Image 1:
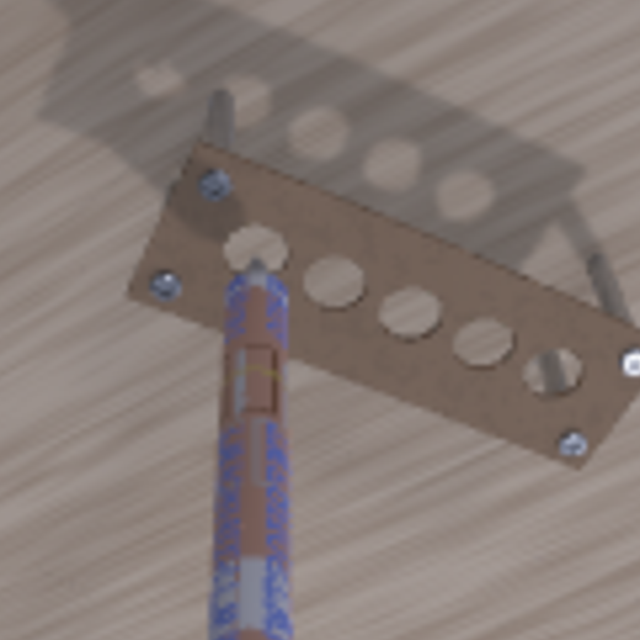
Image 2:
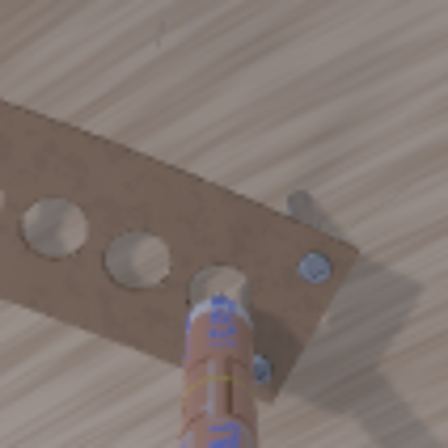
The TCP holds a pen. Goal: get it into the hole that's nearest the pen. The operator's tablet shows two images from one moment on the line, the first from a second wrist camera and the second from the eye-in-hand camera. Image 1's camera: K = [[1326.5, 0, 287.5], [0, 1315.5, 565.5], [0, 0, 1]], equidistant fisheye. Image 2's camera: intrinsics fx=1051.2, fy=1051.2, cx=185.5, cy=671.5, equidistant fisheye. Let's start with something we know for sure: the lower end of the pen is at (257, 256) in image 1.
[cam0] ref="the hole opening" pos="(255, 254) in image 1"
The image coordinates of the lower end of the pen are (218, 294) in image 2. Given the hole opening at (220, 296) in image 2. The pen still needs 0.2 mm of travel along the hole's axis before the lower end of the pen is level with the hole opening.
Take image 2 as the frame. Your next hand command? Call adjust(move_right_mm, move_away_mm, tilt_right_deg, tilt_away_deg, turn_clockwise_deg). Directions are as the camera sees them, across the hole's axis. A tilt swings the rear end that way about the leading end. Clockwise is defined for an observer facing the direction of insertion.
adjust(0.2, 0.4, 0, 0, 0)

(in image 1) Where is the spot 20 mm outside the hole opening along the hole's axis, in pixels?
(254, 317)

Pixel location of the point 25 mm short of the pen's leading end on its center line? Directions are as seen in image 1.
(255, 338)

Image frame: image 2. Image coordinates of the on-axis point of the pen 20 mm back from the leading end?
(219, 345)

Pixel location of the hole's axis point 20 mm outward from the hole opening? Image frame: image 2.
(220, 348)

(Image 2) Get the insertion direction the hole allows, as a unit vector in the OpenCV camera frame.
[0.02, -0.69, 0.72]

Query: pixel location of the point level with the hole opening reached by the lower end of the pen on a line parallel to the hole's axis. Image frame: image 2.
(218, 293)

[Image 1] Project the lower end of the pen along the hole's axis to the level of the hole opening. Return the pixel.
(257, 256)
